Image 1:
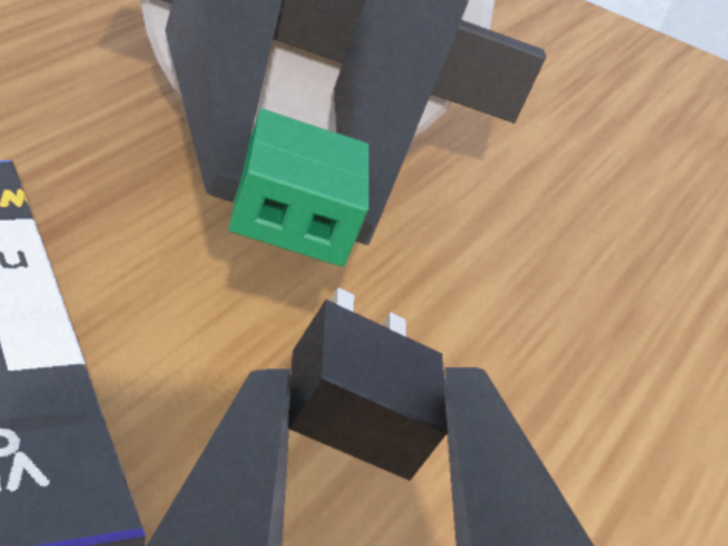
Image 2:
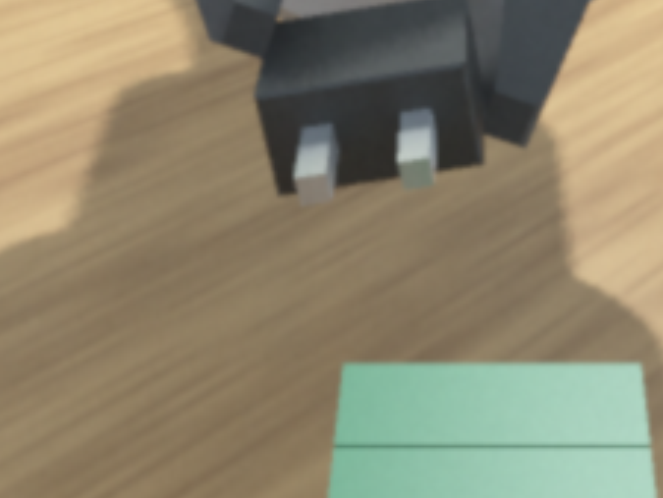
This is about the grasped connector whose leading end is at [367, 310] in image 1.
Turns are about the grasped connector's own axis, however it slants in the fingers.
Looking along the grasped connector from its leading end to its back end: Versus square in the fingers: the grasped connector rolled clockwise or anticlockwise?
anticlockwise
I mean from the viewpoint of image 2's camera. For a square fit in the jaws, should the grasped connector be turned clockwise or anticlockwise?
clockwise
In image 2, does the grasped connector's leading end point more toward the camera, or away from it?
toward
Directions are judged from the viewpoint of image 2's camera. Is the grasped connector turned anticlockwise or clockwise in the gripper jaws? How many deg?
anticlockwise, 30°
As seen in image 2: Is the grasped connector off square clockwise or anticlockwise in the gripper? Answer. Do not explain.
anticlockwise
